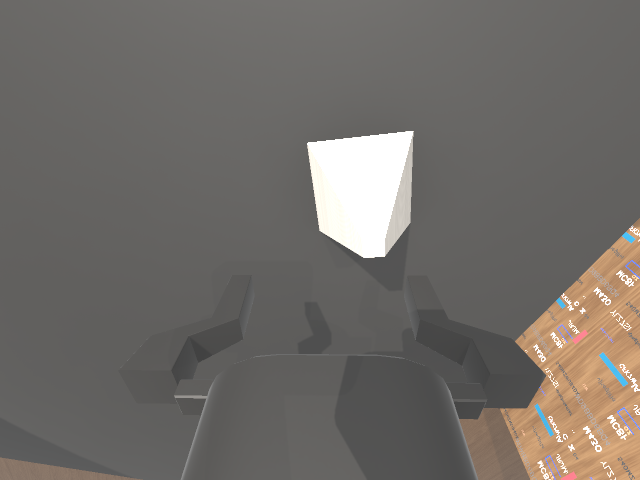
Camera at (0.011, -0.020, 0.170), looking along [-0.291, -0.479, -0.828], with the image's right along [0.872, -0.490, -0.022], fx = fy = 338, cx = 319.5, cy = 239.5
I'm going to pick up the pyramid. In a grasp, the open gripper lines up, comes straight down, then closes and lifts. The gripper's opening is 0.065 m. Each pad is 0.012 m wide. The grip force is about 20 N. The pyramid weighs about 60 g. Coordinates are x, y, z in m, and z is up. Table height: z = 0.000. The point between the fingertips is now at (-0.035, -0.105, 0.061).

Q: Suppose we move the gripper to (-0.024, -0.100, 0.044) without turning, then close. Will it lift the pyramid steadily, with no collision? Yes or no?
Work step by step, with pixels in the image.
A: Open fingertips: (271, 244) and (415, 244)
Their height above the table: 0.044 m
Way in: clear.
The fingers overlap it by 0.015 m from their tips.
Width at the pads: 0.019 m
Once gripped, the pads press on it about 20° from head-on.
Weight: about 60 g
Center of mass: (365, 200), 0.006 m horizontally from the middle of where it's gripped
The pads can hold that.
Answer: Yes

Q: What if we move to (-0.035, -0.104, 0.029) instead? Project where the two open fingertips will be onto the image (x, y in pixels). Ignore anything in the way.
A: (263, 241) and (392, 241)
